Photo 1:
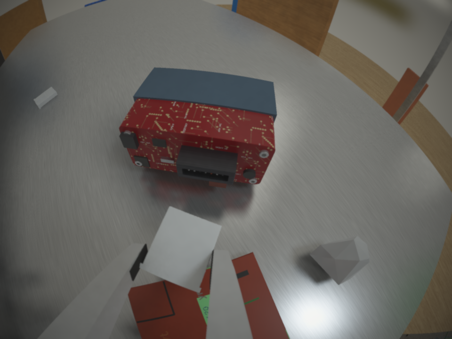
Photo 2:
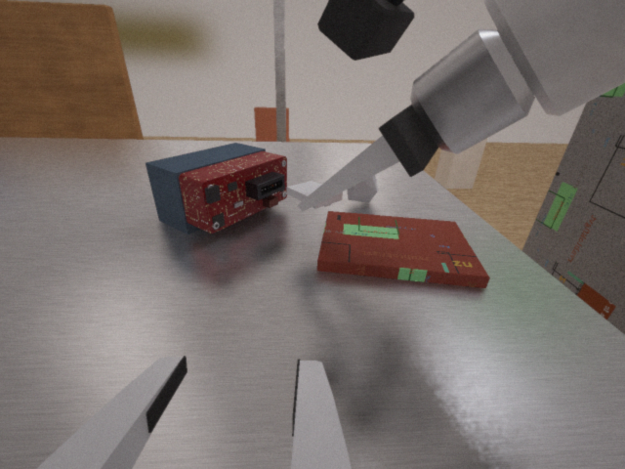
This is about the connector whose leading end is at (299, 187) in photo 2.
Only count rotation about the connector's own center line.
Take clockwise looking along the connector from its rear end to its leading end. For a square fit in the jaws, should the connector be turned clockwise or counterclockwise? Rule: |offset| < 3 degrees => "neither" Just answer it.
counterclockwise
